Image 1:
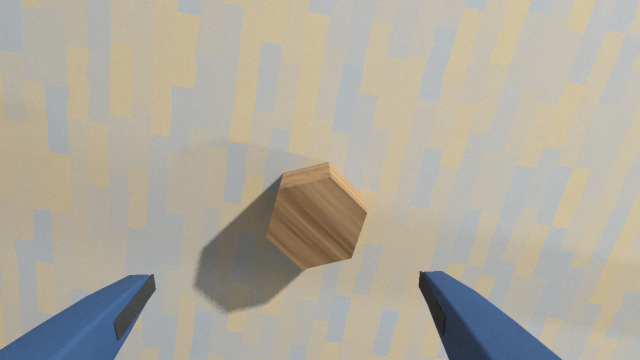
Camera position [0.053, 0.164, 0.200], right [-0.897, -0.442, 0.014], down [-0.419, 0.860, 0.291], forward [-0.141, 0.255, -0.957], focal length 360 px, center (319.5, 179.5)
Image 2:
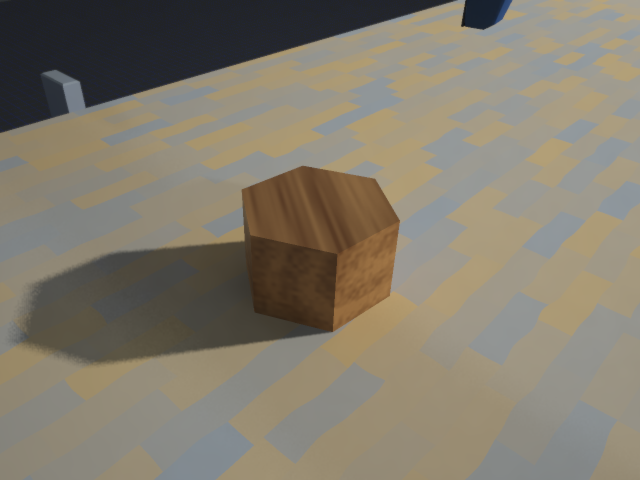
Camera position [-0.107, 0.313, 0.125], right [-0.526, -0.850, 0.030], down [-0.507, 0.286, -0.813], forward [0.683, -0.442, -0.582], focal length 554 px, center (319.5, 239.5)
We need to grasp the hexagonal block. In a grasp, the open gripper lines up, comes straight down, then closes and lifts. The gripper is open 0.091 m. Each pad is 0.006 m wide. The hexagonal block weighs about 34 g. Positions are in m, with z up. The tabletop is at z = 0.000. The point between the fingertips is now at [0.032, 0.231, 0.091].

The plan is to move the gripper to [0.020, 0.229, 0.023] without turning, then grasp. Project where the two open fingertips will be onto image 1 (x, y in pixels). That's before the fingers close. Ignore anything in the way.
[230, 215] and [403, 213]

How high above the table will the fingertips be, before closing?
0.023 m

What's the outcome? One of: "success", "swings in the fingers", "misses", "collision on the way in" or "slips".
success

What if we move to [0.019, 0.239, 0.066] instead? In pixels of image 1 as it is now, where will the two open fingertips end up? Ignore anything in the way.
[200, 276] and [417, 273]

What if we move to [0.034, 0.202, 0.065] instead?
[199, 184] and [431, 182]

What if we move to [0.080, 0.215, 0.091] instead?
[23, 182] and [314, 179]
